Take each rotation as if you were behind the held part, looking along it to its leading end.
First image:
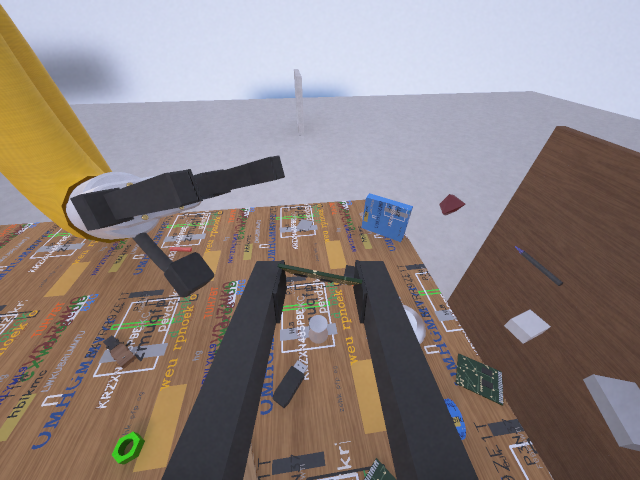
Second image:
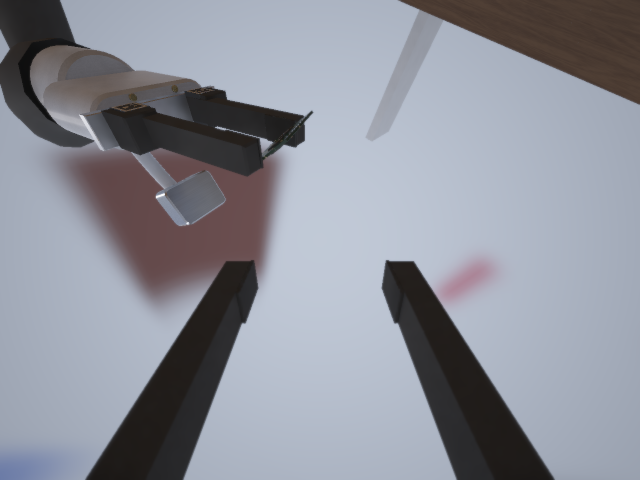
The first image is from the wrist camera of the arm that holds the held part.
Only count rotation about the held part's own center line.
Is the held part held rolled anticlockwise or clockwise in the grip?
Clockwise
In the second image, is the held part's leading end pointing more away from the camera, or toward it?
Toward
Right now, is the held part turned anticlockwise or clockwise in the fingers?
Clockwise
